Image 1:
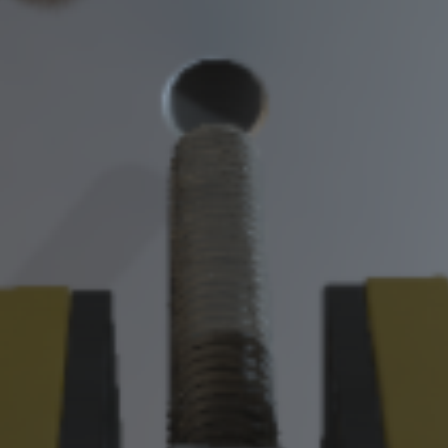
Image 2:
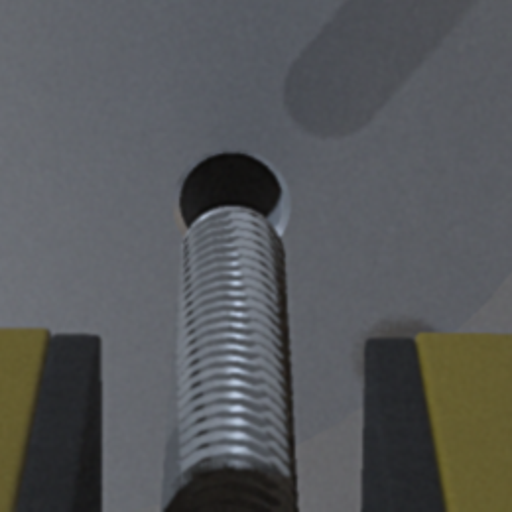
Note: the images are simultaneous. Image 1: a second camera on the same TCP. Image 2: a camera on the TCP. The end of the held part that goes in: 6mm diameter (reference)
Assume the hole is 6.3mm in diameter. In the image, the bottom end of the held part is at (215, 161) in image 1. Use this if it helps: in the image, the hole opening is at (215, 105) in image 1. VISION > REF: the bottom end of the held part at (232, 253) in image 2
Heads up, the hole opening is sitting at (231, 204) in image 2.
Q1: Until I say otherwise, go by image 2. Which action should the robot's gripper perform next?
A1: It's lined up and straight, so guide it straight in.
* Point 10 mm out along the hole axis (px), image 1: (217, 183)
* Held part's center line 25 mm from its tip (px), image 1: (221, 395)
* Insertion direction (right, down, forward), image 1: [-0.02, -0.66, 0.75]
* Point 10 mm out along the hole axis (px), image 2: (230, 275)
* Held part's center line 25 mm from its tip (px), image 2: (229, 493)
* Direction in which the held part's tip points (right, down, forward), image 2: [0.01, -0.16, 0.99]
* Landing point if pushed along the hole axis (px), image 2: (232, 203)
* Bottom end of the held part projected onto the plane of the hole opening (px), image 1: (214, 106)
